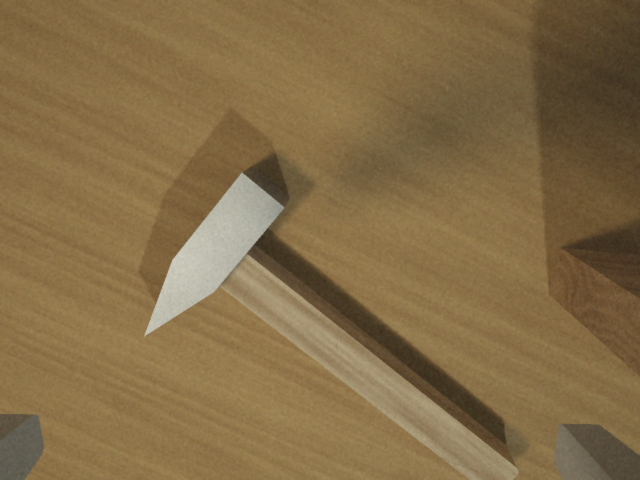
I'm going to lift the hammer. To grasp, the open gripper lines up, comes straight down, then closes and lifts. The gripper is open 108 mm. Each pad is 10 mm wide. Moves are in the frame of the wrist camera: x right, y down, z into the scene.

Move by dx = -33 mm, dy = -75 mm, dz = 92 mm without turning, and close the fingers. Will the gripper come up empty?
Yes.
